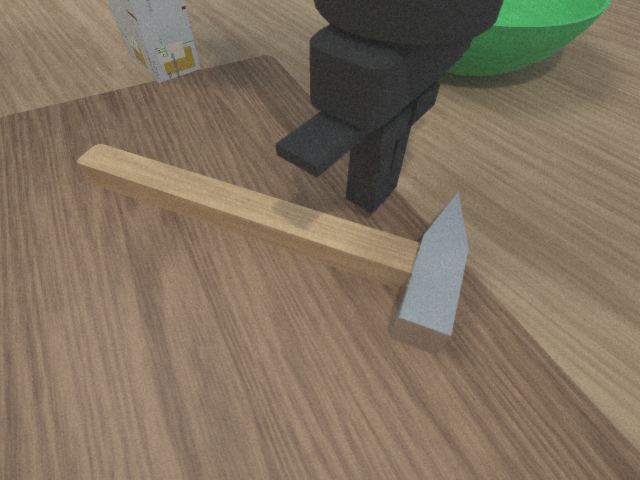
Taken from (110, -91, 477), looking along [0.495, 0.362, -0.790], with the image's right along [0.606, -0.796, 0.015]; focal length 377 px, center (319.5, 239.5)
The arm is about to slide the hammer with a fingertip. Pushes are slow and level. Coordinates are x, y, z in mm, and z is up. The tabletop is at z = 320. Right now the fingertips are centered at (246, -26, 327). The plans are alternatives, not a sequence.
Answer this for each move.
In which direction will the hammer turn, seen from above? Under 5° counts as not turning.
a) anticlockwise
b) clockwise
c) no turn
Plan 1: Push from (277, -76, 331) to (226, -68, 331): a
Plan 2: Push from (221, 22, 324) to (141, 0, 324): a
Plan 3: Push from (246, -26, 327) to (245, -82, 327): b
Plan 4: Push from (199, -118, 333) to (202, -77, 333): b
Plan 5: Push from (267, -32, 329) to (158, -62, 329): a
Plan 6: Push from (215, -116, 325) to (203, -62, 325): b
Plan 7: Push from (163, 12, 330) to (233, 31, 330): b
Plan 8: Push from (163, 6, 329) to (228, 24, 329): b
